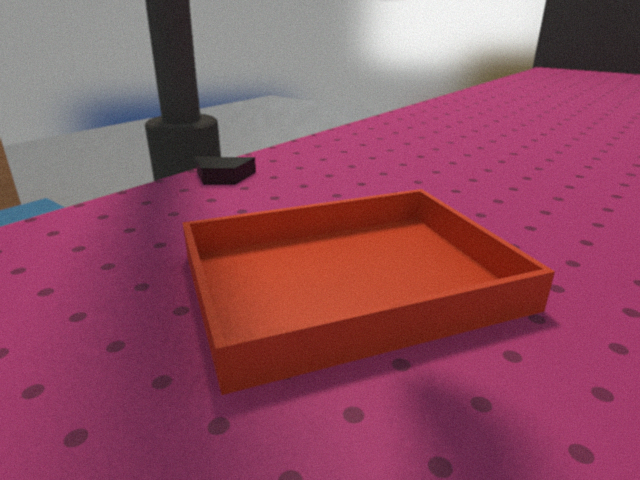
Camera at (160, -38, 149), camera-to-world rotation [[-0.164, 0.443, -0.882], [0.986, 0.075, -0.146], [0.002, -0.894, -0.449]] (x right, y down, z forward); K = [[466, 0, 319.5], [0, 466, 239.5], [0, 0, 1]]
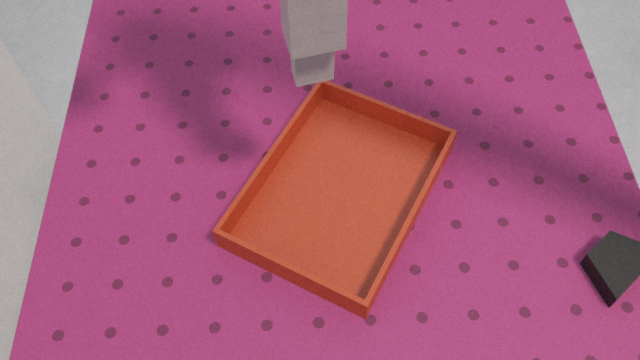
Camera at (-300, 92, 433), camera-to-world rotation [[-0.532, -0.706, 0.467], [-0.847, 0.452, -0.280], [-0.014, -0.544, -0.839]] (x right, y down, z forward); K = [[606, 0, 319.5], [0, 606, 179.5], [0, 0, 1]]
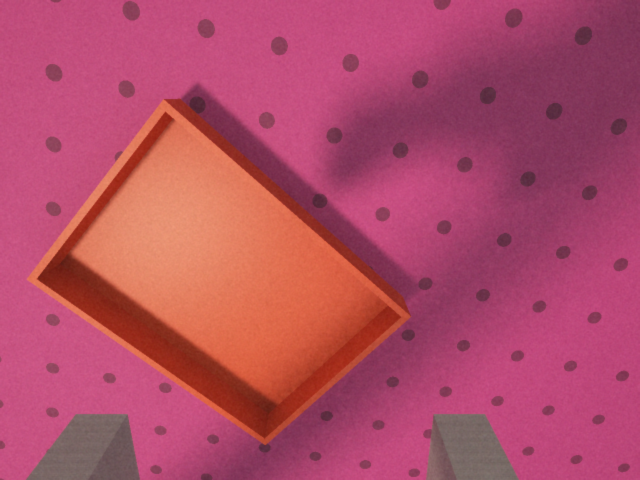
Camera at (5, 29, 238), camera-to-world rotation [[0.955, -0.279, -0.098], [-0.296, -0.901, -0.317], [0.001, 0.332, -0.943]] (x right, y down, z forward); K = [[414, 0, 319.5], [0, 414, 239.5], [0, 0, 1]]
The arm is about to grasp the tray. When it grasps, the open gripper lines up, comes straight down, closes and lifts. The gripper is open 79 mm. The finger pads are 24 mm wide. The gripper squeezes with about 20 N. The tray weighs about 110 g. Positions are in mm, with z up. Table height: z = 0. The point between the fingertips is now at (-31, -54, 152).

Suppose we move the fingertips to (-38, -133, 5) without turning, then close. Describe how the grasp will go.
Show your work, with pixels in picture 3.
Open fingertips: (270, 361) and (389, 361)
Their height above the table: 5 mm
Way in: clear.
The fingers overlap it by 20 mm from their tips.
Width at the pads: 27 mm
Once gripped, the pads press on it head-on.
Weight: about 110 g
Center of mass: (228, 284), 86 mm horizontally from the middle of where it's gripped
The pads can hold that.
Answer: It's held firmly, and lifts cleanly.
